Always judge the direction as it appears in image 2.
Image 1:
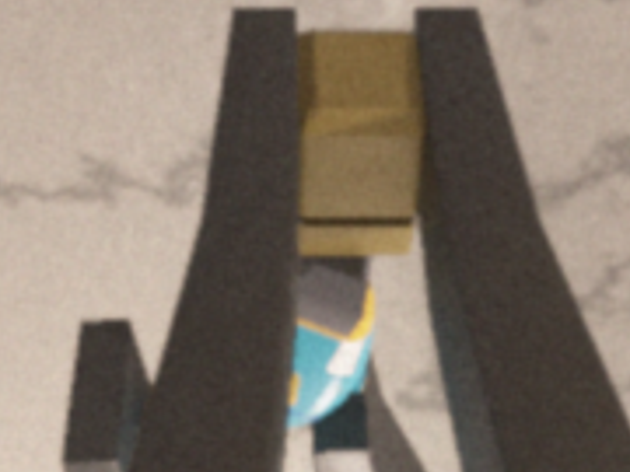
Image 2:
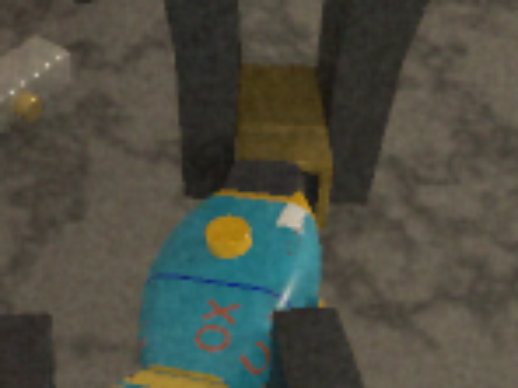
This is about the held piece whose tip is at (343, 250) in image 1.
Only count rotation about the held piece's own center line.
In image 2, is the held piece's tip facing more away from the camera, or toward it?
away
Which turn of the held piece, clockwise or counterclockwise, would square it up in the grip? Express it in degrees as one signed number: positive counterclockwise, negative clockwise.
-11.5
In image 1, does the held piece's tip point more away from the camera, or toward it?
toward
